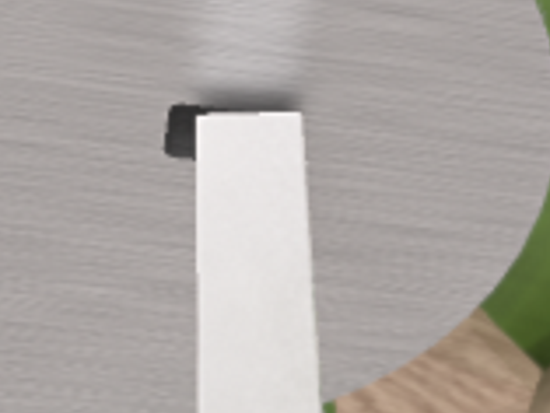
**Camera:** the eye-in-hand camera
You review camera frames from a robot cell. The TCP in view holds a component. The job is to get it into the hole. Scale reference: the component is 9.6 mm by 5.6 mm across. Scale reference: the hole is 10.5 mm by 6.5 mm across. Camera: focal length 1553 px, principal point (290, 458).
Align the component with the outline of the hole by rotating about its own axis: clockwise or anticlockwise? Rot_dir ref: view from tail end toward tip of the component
Clockwise
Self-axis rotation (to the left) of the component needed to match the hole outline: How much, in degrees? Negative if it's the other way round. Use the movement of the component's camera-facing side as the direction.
-10
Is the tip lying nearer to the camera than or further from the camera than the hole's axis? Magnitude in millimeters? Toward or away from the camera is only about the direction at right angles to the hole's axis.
Nearer, 1.5 mm
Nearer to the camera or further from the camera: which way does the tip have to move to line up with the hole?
Further
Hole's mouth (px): (222, 136)
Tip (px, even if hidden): (249, 133)
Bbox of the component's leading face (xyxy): [200, 112, 297, 154]
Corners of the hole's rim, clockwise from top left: (169, 102), (285, 116), (273, 169), (162, 156)
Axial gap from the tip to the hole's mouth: 1.3 mm
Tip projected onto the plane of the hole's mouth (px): (249, 124)
